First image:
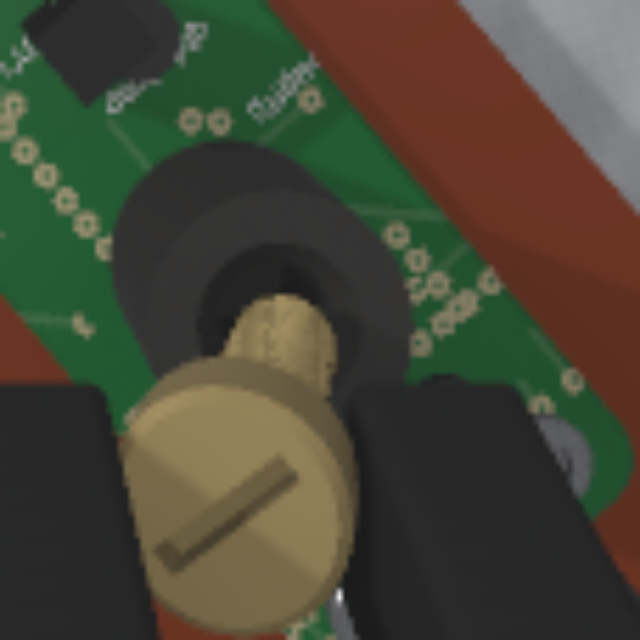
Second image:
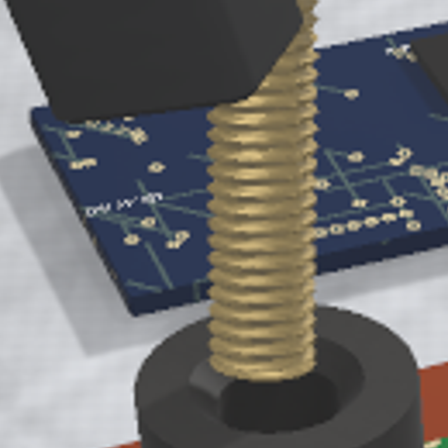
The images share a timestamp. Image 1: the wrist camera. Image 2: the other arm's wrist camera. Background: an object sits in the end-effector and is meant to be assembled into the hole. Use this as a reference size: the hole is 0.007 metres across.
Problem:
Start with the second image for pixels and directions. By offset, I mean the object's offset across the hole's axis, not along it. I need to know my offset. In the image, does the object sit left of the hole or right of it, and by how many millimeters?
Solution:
Left of it, 0.7 mm
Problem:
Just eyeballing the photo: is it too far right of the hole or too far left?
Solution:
It's too far left.
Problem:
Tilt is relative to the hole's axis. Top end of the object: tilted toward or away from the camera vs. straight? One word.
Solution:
away
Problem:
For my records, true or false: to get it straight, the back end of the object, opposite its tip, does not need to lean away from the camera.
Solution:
True
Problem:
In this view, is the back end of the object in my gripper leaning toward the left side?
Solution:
No
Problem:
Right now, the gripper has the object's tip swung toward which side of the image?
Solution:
Left
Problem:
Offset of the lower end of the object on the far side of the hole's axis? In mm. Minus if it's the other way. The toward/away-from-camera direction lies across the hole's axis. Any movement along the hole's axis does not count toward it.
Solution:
0.2
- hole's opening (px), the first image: (279, 326)
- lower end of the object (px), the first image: (285, 344)
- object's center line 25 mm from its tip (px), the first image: (230, 502)
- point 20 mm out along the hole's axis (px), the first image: (366, 438)
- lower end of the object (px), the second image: (262, 365)
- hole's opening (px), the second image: (276, 382)
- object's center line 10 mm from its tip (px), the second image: (262, 185)
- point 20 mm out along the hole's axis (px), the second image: (242, 56)
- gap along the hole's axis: 1.0 mm
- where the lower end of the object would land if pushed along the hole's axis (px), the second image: (263, 380)
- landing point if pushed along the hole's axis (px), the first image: (281, 339)
